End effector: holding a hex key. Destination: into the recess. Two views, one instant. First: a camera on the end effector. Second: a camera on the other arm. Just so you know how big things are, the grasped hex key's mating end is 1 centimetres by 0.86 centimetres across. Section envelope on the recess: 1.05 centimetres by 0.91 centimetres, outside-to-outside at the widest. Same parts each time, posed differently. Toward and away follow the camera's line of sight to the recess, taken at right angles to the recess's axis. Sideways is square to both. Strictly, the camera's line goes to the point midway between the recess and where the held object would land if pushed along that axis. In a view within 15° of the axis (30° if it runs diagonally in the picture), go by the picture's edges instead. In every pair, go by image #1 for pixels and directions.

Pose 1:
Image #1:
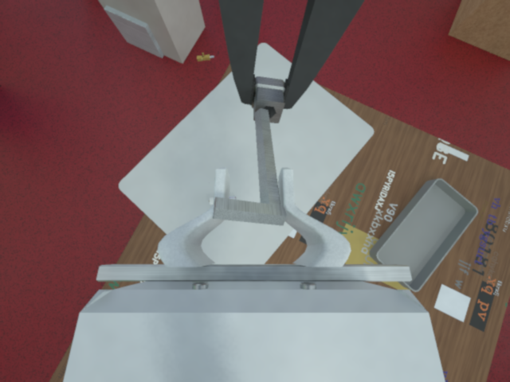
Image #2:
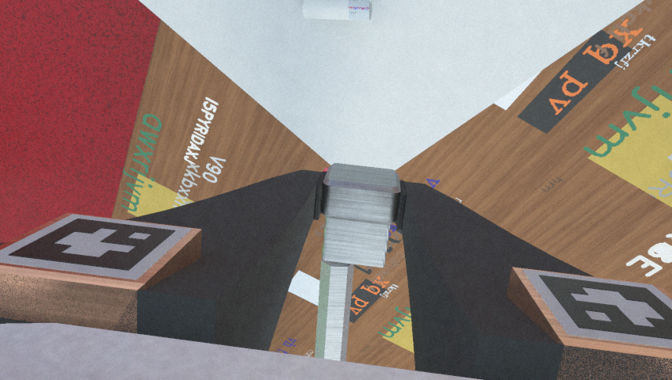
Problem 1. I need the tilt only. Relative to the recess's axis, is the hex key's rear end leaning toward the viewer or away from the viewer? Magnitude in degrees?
toward, 3 degrees

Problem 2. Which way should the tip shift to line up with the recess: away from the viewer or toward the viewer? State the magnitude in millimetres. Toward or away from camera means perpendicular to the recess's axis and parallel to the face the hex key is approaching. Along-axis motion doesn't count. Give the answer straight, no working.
away, 1.2 mm
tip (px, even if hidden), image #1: [261, 114]
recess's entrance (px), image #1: [268, 112]

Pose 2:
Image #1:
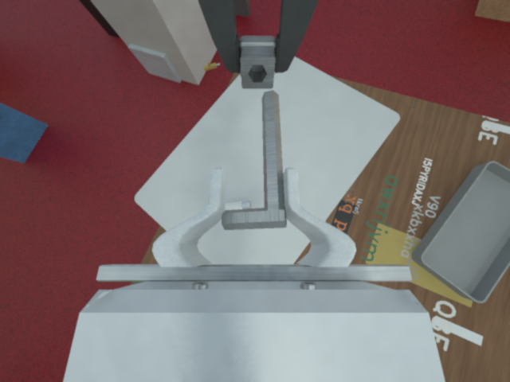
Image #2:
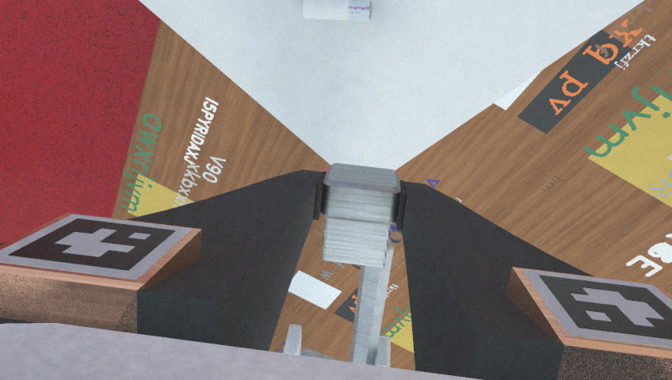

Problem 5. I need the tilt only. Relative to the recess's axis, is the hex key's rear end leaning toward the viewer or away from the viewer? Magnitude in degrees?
away, 16 degrees

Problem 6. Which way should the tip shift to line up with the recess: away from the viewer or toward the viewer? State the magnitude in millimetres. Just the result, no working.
toward, 12.4 mm
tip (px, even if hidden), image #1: [270, 95]
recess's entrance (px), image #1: [257, 73]

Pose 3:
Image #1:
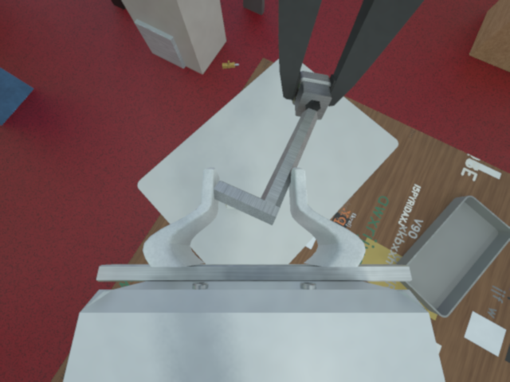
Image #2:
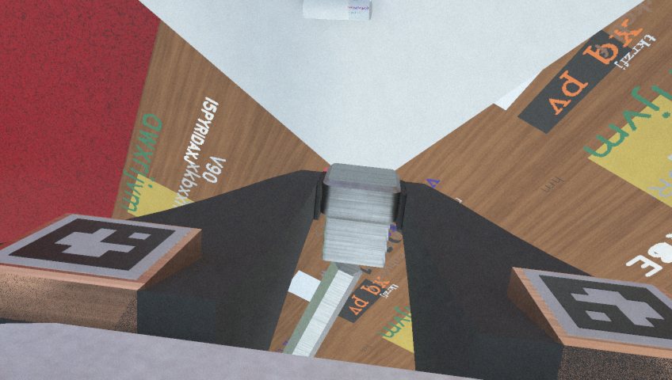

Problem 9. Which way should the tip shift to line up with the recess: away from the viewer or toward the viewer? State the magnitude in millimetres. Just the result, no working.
toward, 1.2 mm
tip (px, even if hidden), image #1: [310, 114]
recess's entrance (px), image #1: [312, 107]

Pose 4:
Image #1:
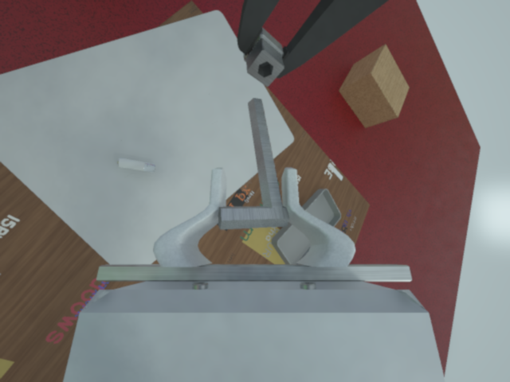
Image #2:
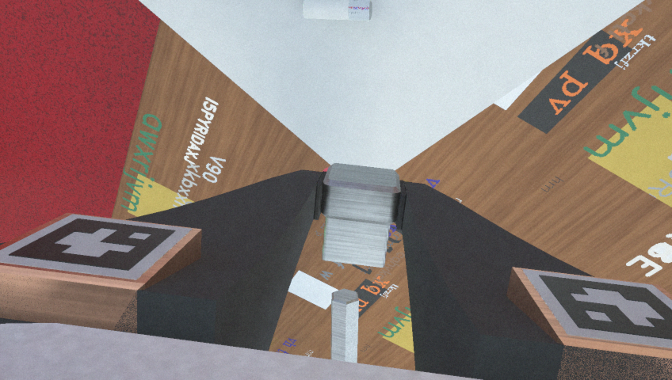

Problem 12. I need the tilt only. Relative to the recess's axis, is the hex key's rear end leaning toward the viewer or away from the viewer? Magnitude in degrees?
away, 3 degrees

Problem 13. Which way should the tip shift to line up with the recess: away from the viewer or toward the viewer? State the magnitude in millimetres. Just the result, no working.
toward, 6.6 mm
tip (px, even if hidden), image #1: [255, 103]
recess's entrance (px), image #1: [265, 69]
